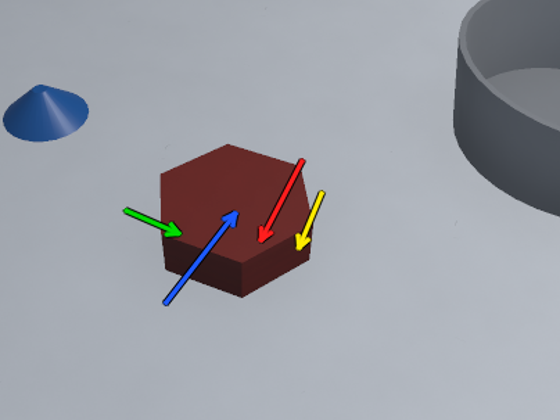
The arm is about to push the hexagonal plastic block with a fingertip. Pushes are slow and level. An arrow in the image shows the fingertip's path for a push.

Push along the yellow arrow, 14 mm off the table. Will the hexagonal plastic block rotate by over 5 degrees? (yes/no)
yes
